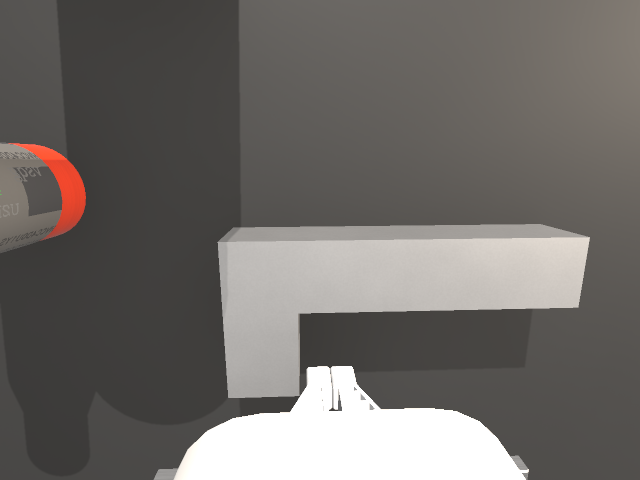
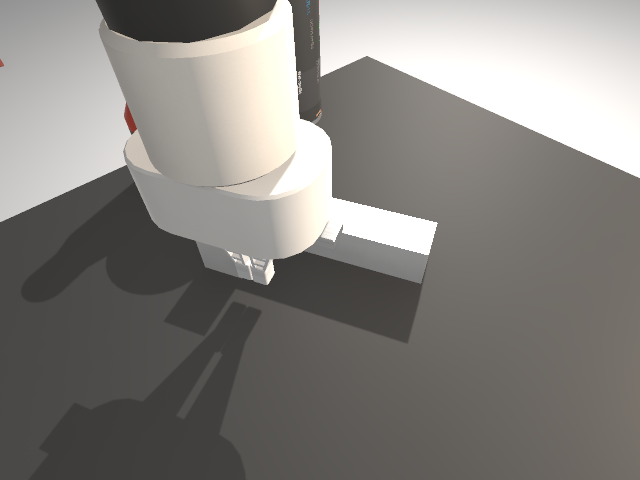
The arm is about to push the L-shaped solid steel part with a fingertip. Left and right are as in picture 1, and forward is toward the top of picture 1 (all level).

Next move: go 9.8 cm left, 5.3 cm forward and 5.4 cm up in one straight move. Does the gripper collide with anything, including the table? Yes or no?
Yes
